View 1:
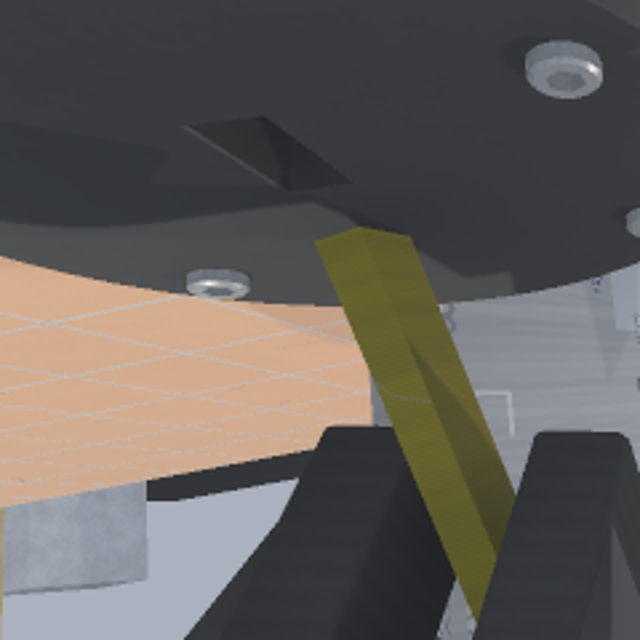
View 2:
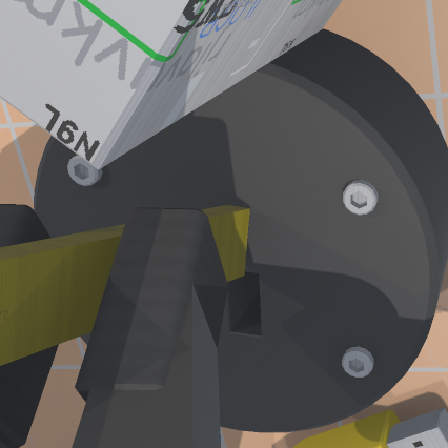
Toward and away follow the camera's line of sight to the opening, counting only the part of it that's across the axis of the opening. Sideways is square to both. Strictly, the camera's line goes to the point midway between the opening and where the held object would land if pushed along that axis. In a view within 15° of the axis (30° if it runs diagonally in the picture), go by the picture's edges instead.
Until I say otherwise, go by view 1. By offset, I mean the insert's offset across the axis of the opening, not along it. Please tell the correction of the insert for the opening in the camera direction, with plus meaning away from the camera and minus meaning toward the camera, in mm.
-11 mm
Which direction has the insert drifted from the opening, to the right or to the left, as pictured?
It has drifted to the right.
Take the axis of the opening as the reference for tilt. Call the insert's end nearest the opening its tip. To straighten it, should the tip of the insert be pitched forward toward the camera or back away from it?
The tip should be pitched back away from the camera.
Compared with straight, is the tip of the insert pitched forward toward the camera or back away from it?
The tip is pitched forward toward the camera.
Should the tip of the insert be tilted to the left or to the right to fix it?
The tip should be tilted to the right.
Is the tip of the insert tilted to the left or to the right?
The tip is tilted to the left.
